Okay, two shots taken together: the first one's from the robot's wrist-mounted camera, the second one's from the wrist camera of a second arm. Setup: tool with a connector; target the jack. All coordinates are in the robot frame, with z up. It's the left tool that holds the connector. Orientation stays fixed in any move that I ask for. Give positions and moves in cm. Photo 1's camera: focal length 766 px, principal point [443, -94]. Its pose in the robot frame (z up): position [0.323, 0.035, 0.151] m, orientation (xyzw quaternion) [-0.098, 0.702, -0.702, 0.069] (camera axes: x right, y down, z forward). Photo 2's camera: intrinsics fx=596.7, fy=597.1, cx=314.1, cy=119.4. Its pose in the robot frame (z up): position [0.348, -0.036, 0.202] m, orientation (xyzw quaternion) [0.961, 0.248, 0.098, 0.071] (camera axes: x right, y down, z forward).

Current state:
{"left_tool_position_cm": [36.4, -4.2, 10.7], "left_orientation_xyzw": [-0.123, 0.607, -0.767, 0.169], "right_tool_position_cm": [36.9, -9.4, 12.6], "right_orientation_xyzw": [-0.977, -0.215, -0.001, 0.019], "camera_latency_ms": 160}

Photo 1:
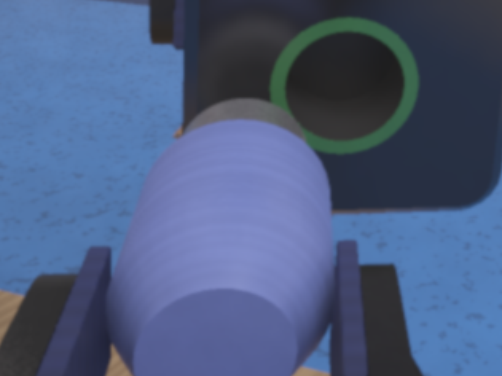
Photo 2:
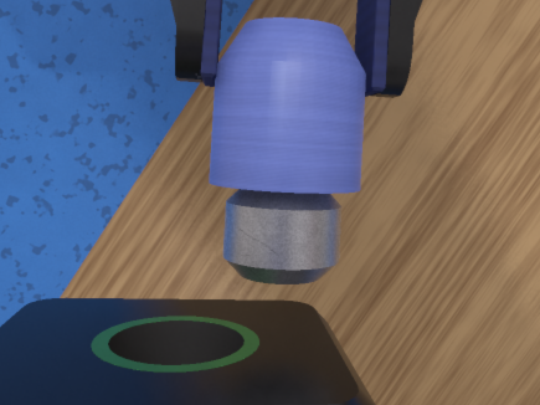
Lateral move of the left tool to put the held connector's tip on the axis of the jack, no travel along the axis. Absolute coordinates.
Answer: [35.0, -4.7, 11.2]
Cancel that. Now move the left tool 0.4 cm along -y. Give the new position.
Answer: [36.4, -4.6, 10.7]
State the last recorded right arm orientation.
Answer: [-0.977, -0.215, -0.001, 0.019]
